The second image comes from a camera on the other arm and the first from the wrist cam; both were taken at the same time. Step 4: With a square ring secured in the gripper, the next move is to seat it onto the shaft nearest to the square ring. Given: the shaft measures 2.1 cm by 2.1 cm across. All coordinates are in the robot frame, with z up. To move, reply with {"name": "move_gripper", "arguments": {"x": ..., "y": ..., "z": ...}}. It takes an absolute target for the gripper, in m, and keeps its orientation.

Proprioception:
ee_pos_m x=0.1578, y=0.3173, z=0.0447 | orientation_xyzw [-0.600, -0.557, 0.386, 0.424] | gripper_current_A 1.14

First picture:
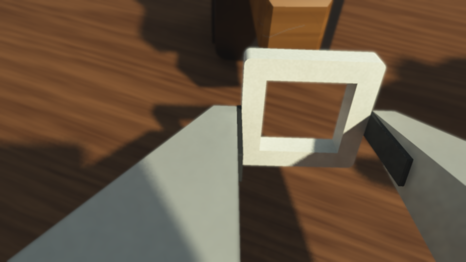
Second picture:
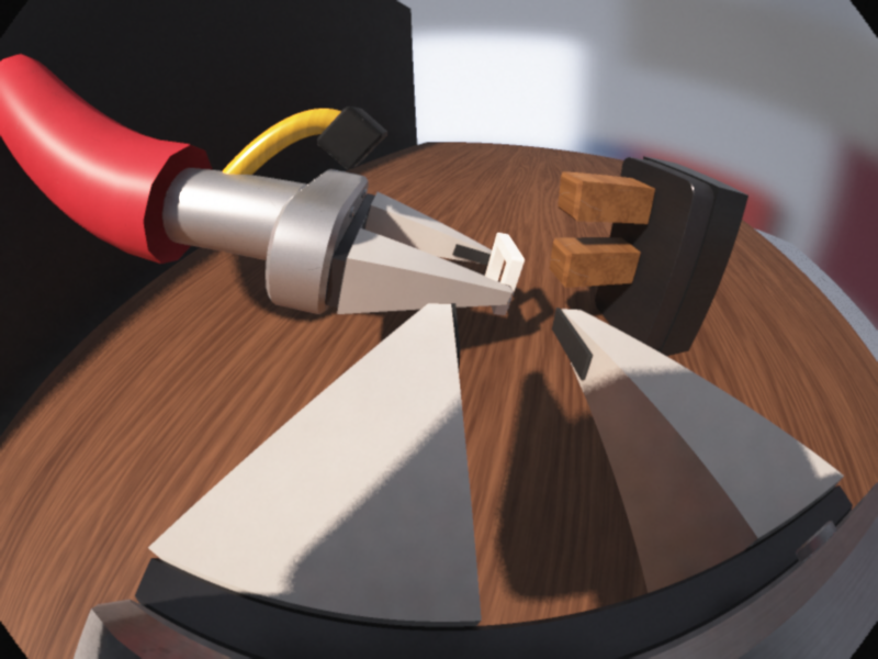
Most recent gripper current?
1.14 A

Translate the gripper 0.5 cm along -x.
{"name": "move_gripper", "arguments": {"x": 0.1528, "y": 0.3173, "z": 0.0447}}
